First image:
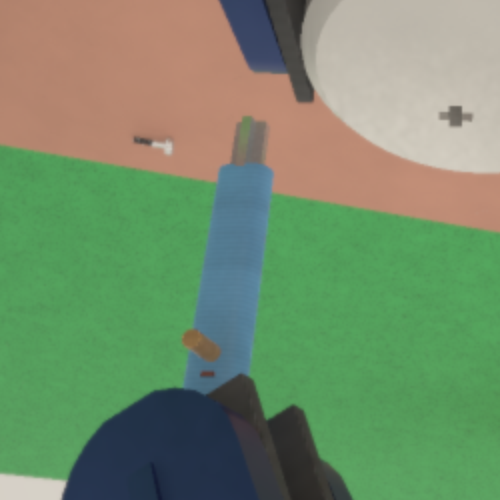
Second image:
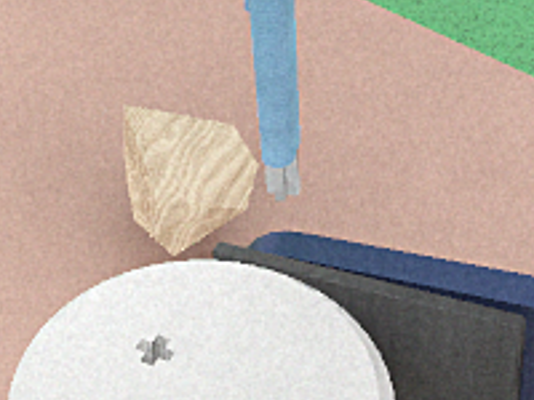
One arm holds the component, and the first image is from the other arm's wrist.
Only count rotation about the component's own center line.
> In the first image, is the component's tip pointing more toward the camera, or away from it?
away
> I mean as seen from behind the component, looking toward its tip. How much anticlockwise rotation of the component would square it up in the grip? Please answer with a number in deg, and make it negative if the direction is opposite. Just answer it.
13
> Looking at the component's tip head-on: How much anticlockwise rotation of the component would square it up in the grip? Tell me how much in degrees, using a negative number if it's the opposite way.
-13
